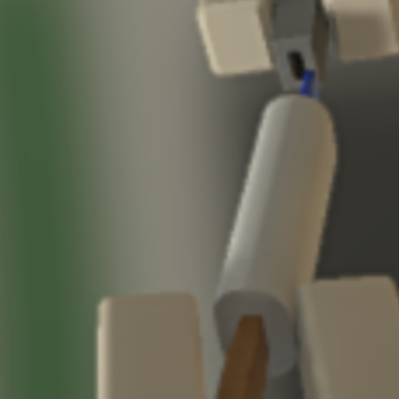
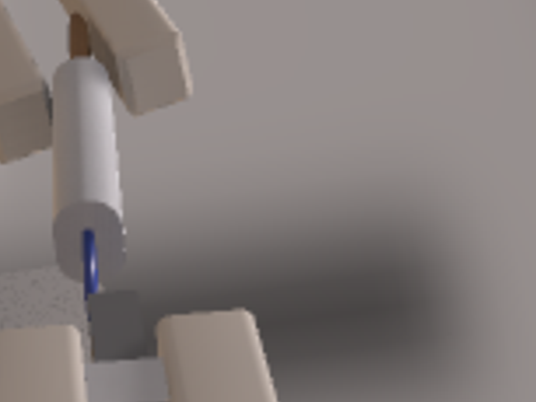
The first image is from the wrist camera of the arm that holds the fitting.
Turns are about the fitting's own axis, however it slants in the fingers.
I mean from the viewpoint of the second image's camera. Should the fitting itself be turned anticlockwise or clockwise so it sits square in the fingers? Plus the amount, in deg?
7° anticlockwise

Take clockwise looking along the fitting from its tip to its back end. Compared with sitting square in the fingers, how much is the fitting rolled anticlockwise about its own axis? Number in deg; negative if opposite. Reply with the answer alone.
-7
